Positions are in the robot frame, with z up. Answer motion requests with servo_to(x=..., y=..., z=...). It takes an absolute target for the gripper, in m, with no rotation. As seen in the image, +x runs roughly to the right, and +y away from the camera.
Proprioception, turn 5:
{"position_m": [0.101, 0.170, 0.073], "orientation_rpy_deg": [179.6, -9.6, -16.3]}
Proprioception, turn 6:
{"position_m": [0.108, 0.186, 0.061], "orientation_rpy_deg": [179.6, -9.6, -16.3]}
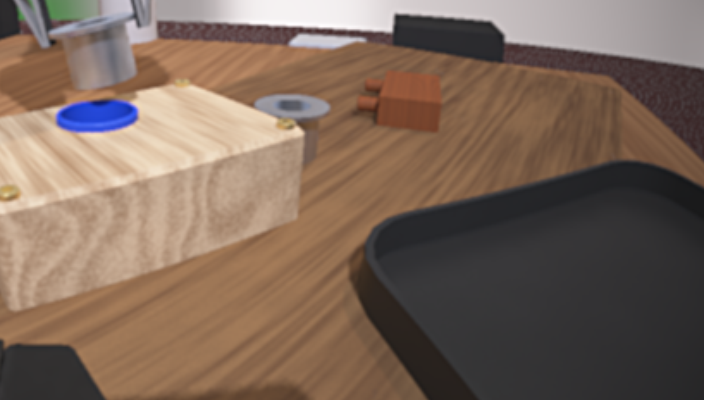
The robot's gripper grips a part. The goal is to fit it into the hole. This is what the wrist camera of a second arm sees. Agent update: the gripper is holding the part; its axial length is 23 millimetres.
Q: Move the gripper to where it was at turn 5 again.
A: servo_to(x=0.101, y=0.170, z=0.073)

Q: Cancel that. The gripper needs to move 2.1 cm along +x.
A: servo_to(x=0.129, y=0.186, z=0.061)
